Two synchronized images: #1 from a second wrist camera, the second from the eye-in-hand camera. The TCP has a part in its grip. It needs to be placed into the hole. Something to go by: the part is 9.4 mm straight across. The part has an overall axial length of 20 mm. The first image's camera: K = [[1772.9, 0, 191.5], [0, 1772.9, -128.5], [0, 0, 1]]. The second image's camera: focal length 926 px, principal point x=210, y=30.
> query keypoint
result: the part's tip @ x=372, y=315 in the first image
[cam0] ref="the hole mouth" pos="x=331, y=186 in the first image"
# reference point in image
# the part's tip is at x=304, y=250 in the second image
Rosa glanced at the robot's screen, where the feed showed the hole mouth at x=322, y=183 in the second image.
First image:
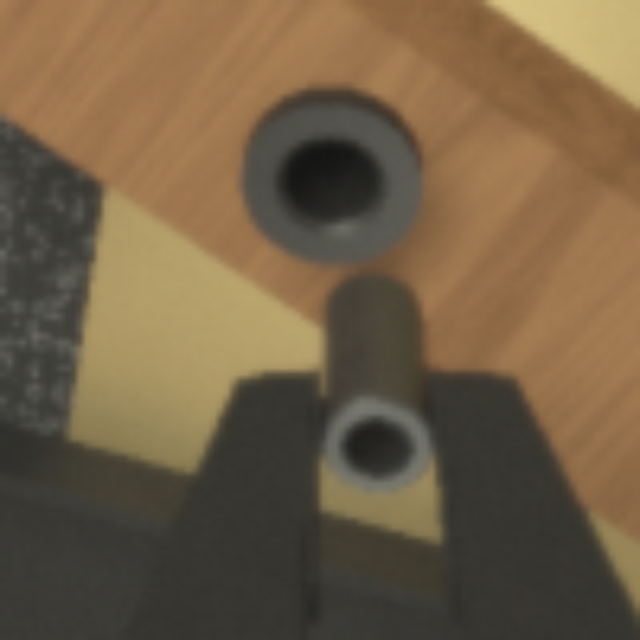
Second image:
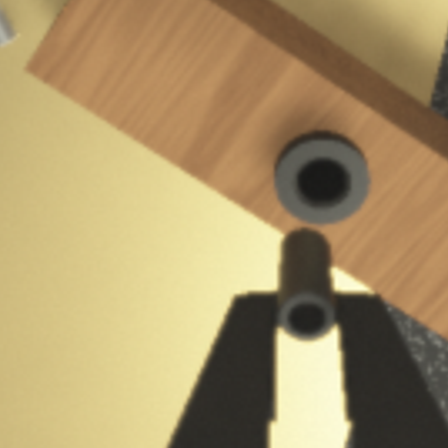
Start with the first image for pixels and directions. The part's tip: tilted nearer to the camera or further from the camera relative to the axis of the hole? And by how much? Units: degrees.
0°
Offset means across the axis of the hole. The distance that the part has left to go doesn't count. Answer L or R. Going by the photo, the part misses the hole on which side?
R
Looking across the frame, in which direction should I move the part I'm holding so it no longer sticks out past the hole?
To the left.
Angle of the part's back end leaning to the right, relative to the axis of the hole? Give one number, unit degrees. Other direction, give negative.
2
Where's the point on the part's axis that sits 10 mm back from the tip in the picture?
x=375, y=379
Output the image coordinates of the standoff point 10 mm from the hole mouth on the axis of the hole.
x=326, y=234
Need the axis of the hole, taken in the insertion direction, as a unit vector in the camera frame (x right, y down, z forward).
[0.11, -0.32, 0.94]
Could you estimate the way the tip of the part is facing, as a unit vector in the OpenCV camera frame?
[0.08, -0.33, 0.94]
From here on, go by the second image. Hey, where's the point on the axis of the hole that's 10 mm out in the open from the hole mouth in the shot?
x=326, y=208
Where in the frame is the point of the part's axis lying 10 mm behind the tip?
x=305, y=283
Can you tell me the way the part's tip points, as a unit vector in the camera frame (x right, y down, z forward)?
[0.08, -0.33, 0.94]
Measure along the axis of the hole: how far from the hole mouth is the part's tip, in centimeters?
2.46 cm
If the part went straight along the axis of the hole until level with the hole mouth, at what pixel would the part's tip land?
x=297, y=183
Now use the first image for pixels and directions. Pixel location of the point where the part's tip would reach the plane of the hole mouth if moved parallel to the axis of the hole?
x=377, y=186
